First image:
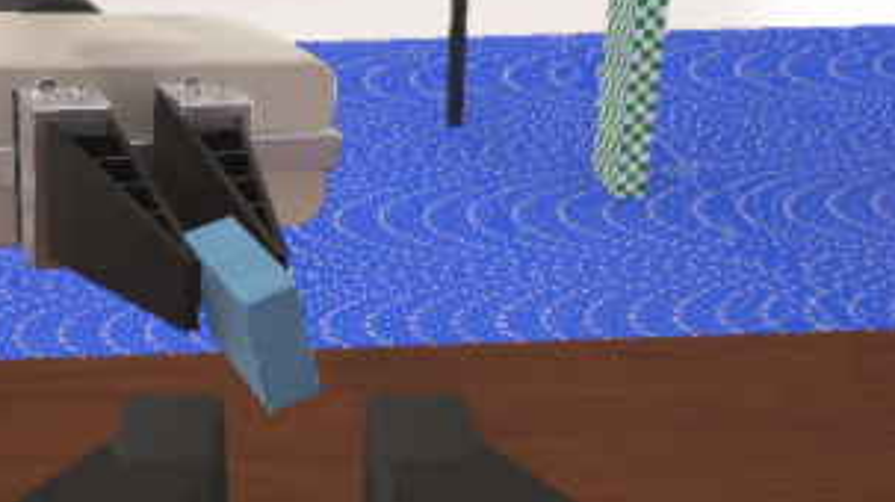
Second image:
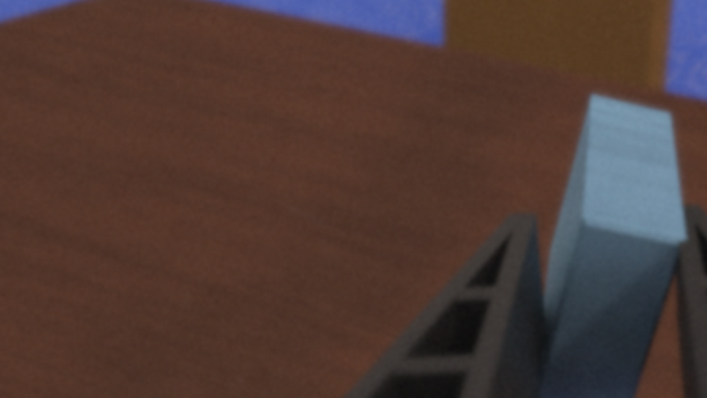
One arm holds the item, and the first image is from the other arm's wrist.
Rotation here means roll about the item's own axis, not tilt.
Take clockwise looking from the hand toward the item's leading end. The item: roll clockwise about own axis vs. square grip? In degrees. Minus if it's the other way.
17

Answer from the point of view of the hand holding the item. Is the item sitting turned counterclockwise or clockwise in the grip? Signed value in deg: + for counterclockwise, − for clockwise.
-17

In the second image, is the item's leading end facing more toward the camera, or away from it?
away
